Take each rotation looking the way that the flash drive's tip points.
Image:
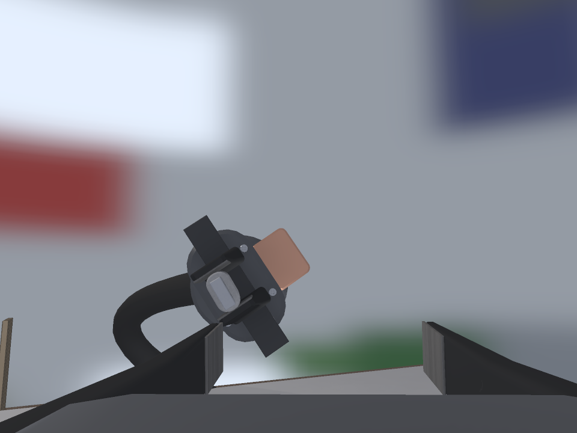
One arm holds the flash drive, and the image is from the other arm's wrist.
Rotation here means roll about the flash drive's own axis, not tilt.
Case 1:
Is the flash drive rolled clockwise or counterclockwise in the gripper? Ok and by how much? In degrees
3 deg counterclockwise
